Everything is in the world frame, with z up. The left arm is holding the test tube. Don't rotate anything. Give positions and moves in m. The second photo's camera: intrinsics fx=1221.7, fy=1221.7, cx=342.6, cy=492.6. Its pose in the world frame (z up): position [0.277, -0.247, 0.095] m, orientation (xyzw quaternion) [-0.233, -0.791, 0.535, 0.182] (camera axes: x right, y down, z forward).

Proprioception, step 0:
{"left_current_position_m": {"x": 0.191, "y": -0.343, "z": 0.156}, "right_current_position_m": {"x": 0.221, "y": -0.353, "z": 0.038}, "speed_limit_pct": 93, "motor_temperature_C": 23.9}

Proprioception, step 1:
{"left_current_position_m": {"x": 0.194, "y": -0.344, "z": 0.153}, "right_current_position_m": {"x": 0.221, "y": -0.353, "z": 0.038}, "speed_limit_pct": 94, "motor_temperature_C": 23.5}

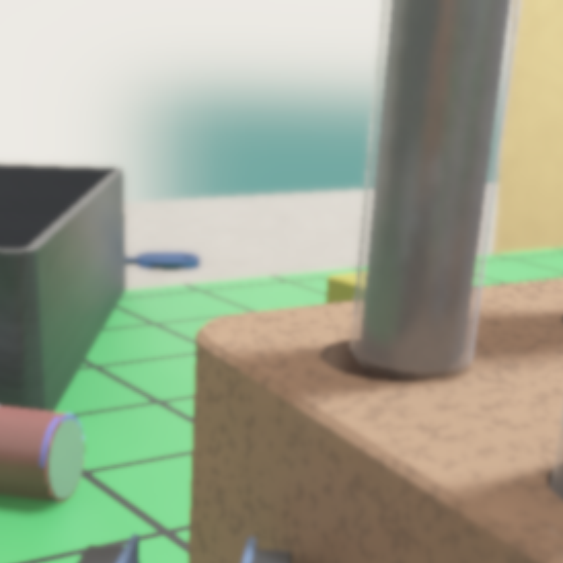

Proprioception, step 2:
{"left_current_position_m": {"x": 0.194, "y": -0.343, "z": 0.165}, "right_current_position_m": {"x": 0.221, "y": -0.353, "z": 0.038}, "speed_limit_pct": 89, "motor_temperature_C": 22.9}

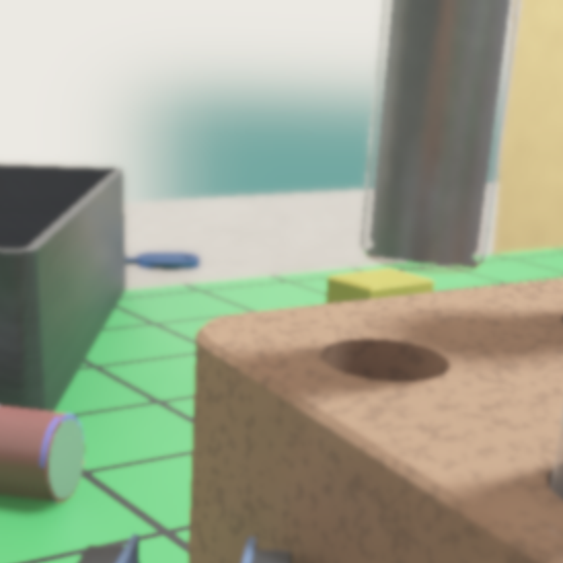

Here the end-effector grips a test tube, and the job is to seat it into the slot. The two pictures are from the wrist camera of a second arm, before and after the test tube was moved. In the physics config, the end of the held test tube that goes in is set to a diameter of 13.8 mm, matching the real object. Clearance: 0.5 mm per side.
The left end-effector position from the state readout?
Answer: {"x": 0.194, "y": -0.343, "z": 0.165}

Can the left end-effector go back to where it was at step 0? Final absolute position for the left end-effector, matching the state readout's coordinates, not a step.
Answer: {"x": 0.191, "y": -0.343, "z": 0.156}

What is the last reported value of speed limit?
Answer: 89%

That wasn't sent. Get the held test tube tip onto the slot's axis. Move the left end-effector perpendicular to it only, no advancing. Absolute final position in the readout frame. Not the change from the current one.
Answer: {"x": 0.196, "y": -0.345, "z": 0.165}
